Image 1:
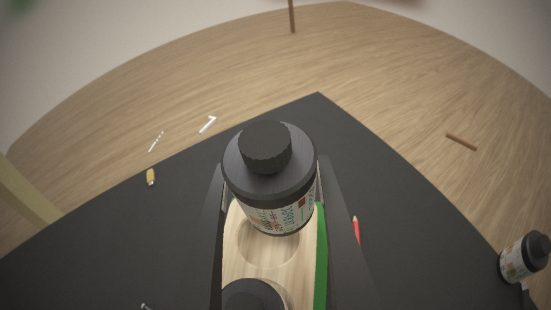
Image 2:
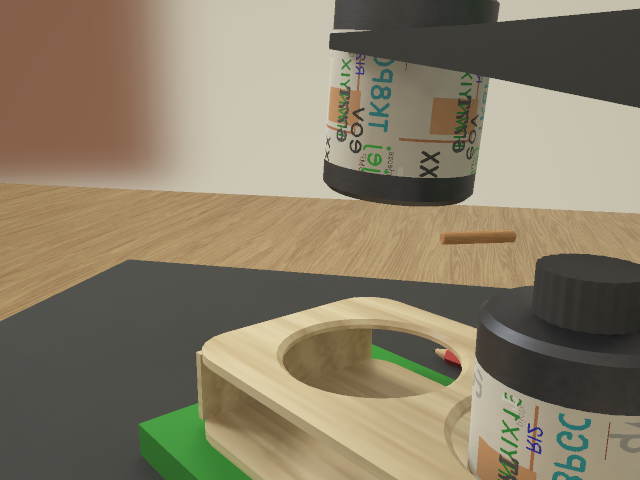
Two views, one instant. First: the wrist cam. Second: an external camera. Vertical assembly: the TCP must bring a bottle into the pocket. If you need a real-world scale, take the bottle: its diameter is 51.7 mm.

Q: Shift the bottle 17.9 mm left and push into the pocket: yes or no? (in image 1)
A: No. Swing the bottle's top 5 deg away from the camera, pivoting on its lower end. Then make that move, and push it straight in.
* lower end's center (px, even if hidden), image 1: (279, 204)
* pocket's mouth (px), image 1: (267, 237)
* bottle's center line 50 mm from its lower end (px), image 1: (270, 168)
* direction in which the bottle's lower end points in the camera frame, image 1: [0.10, 0.60, 0.80]
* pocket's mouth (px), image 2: (371, 352)
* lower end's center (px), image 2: (396, 189)
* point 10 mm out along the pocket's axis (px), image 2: (372, 325)
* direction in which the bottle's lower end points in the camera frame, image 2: [-0.07, 0.95, 0.29]
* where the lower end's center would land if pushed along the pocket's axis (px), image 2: (391, 335)
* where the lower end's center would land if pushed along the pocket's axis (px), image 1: (285, 232)

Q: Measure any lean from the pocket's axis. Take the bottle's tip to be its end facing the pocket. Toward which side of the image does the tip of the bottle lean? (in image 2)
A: Left

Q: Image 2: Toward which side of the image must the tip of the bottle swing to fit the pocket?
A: Right
